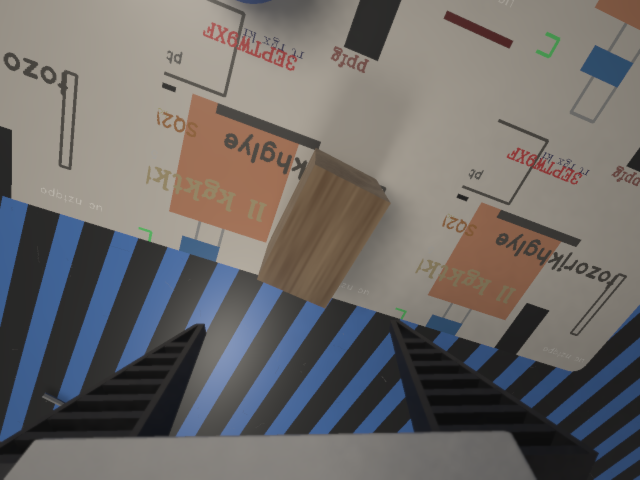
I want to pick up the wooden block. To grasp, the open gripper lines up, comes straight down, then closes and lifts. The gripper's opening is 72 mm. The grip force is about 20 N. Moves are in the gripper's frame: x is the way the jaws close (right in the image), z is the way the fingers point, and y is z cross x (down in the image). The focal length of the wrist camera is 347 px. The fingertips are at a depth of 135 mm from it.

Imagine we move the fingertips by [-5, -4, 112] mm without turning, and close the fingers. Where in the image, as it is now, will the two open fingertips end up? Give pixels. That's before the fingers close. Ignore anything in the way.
[245, 218] and [351, 216]

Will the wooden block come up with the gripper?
No.
